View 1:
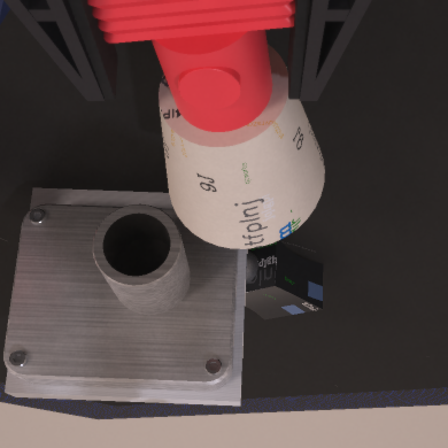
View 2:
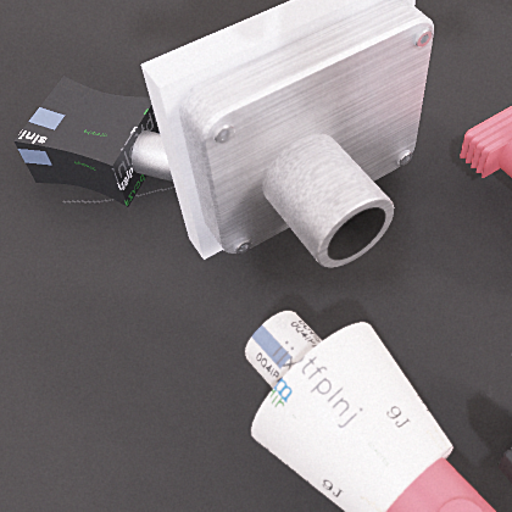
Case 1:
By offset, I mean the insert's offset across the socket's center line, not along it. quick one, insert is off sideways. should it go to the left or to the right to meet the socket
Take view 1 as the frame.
to the left

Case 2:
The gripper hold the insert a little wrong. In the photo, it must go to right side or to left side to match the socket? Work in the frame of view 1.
Left side

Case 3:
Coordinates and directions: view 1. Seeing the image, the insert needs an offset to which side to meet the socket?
The left

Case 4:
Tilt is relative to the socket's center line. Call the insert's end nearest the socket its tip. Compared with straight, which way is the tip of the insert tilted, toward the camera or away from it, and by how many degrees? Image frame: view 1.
Toward the camera, 2.2°

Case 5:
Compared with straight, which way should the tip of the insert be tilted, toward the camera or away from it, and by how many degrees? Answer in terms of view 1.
Away from the camera, 2.2°

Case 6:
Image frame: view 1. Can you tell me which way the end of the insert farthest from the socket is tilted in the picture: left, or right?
Left

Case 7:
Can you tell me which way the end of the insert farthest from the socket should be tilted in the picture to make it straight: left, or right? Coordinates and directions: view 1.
Right

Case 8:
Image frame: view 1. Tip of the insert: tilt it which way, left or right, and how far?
7.0° to the left
